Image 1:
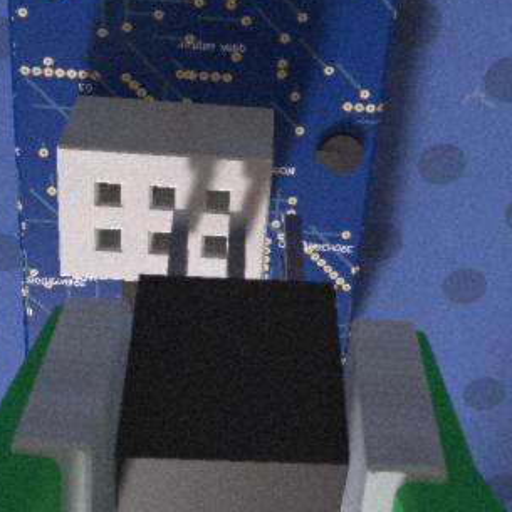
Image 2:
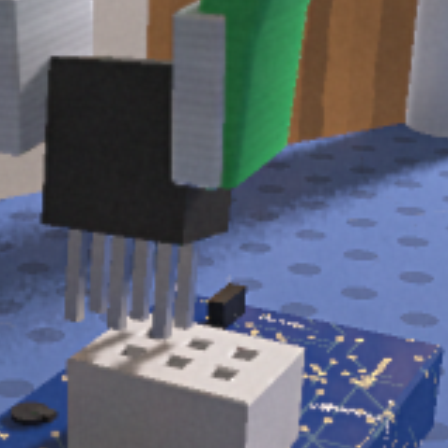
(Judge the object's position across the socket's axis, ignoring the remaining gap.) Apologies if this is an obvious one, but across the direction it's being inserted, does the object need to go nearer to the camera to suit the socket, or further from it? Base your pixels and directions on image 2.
nearer
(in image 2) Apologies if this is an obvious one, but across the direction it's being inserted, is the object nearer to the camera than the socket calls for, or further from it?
further
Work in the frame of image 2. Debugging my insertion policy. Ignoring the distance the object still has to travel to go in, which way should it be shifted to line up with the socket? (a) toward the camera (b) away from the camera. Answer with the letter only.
a
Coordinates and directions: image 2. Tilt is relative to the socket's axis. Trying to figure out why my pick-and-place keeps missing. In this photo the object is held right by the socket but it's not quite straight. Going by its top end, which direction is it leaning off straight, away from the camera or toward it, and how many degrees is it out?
Away from the camera, 9°
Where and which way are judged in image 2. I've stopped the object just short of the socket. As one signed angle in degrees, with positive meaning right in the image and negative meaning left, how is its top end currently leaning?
3°
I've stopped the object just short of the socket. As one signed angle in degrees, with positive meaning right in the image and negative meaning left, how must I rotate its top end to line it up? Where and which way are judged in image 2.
-3°
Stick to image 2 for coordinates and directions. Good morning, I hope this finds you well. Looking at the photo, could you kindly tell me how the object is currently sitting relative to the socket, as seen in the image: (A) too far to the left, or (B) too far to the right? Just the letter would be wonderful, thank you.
A
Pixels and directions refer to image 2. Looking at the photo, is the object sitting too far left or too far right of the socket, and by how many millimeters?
Too far left, 9.6 mm
